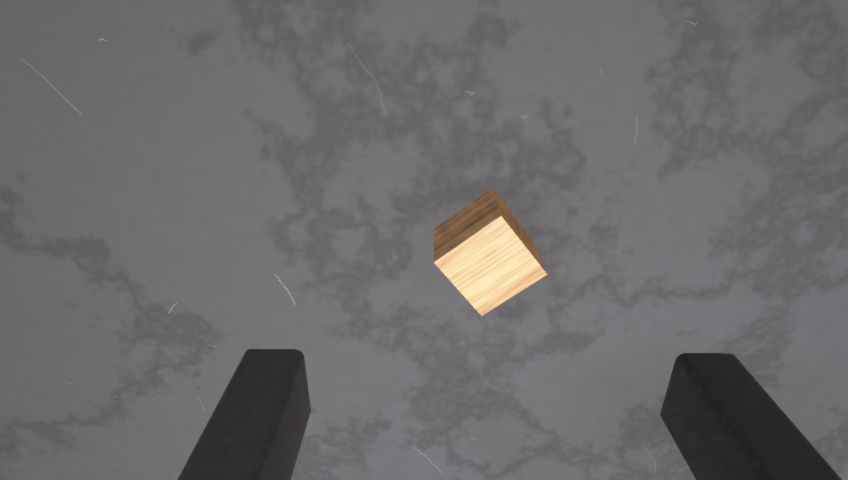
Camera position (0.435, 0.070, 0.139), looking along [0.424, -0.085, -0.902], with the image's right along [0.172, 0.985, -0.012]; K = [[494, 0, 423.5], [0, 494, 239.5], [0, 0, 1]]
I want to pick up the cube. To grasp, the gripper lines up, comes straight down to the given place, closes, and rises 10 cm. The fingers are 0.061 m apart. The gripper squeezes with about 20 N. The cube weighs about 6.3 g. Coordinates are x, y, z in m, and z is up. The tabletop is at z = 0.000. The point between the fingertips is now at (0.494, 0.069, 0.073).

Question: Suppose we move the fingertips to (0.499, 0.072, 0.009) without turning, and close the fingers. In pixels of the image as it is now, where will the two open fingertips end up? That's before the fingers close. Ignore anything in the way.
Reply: (370, 240) and (579, 242)

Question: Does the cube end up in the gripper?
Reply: Yes
